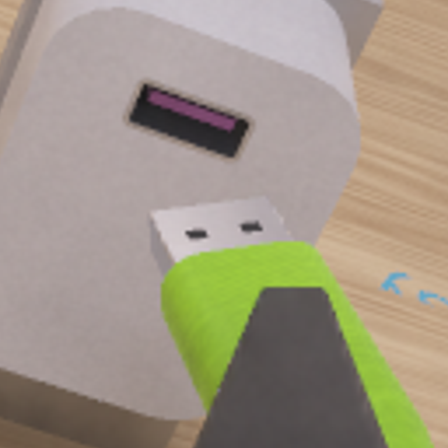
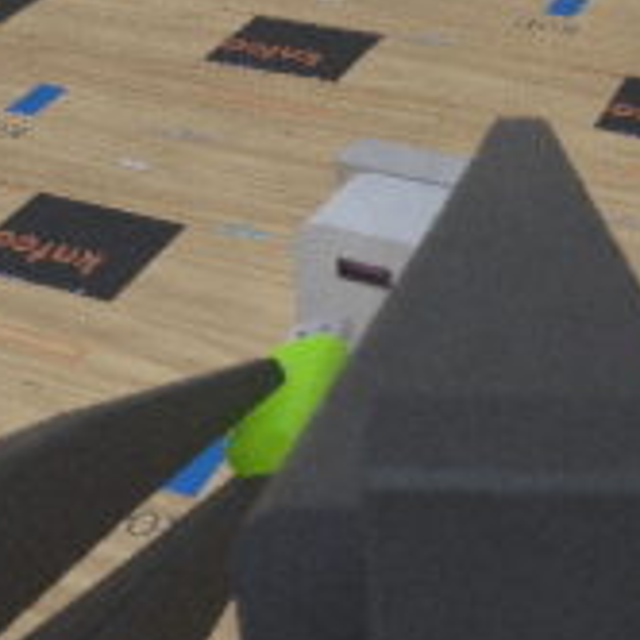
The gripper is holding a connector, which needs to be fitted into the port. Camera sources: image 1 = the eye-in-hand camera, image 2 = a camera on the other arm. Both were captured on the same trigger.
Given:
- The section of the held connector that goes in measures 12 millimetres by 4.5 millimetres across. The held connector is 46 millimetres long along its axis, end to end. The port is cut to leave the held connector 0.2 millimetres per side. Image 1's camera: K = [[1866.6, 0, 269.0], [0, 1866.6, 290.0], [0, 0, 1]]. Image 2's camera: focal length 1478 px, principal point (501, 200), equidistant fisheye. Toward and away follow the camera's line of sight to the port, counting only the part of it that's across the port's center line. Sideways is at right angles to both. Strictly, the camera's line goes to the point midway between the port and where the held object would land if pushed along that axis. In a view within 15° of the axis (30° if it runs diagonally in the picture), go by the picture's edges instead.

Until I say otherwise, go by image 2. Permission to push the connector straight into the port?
No. Tilt the connector's tail end 7° left and 12° away from the camera, pivoting on its tip. Roll it 23° clockwise, as seen from its tail end. Move the connector 0.11 cm left and 0.16 cm away from the camera. Then slide it straight in.
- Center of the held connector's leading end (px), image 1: (208, 222)
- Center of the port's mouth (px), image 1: (189, 121)
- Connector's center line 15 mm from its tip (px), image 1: (250, 301)
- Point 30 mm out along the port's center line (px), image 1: (188, 266)
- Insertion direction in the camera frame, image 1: [-0.03, -0.53, 0.85]
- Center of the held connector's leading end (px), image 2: (325, 327)
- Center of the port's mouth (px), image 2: (364, 273)
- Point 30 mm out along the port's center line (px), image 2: (298, 350)
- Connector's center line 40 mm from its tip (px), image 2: (271, 435)
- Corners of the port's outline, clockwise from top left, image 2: (337, 257), (390, 270), (391, 290), (338, 277)
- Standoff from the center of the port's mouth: 2.18 cm
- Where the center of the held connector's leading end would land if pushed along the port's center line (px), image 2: (371, 272)
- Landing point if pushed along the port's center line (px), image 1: (207, 121)
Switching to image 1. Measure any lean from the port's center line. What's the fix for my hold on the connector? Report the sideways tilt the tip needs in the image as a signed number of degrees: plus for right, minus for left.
14°
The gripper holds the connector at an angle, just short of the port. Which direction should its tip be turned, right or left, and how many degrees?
Right, 14 degrees
